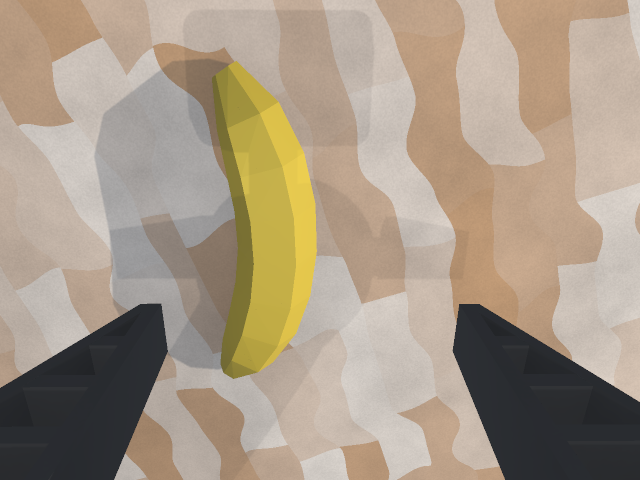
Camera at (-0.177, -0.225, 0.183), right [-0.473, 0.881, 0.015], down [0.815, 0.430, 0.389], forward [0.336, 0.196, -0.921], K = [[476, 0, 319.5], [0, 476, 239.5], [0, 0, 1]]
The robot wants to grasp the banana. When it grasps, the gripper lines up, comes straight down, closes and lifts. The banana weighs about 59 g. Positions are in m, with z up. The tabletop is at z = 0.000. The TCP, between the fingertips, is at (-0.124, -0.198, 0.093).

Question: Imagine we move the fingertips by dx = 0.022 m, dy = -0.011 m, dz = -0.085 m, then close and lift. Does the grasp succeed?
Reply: Yes.

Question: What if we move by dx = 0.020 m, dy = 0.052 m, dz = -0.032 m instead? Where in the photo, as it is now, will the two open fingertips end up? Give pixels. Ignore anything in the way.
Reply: (322, 382) and (524, 382)

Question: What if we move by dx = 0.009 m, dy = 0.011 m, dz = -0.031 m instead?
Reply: (219, 306) and (439, 307)

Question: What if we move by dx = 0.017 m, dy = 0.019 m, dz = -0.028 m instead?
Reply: (231, 344) and (449, 343)

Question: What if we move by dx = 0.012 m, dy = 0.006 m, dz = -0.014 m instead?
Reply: (186, 340) and (434, 340)

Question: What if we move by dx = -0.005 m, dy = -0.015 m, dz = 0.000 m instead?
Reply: (108, 282) and (413, 282)

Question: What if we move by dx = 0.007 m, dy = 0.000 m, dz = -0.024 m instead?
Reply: (180, 298) and (417, 298)
